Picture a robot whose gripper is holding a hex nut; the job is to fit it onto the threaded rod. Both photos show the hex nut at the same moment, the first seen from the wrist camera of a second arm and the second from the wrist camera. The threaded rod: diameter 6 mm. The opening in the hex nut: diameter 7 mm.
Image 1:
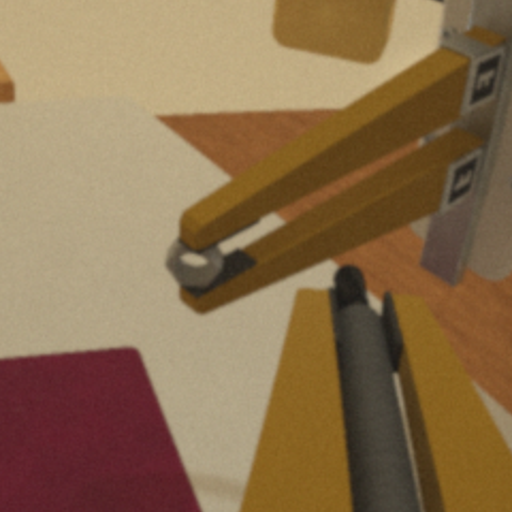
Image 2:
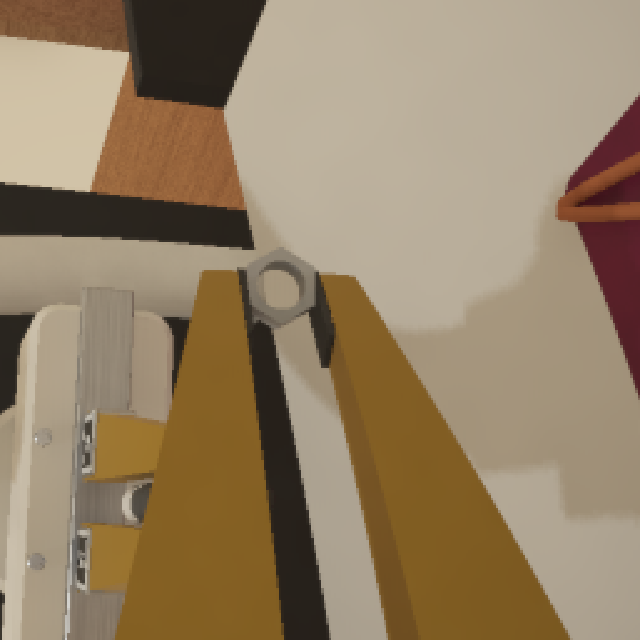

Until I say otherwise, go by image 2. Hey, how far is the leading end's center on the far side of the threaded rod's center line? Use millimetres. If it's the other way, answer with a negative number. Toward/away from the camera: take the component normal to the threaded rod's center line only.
12.6
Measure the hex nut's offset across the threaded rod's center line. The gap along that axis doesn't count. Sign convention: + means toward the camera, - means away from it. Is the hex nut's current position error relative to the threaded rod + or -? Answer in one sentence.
The error is -.
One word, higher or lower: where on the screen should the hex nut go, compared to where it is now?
lower
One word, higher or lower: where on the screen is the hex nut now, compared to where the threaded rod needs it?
higher
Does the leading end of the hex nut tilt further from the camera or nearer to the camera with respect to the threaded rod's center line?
further
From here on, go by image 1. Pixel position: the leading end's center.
(192, 268)
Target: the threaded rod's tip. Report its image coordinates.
(348, 277)
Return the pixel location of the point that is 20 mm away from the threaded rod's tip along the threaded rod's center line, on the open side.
(340, 233)
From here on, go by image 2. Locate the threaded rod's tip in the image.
(256, 498)
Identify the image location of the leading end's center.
(276, 292)
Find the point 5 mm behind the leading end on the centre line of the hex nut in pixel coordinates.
(281, 285)
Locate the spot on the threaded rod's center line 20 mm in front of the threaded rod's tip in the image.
(311, 495)
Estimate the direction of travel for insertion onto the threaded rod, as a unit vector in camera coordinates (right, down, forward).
[-0.16, 0.25, 0.95]
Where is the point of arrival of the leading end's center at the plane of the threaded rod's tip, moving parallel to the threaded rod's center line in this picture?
(269, 297)
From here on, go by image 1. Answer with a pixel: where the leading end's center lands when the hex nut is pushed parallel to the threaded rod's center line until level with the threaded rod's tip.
(191, 274)
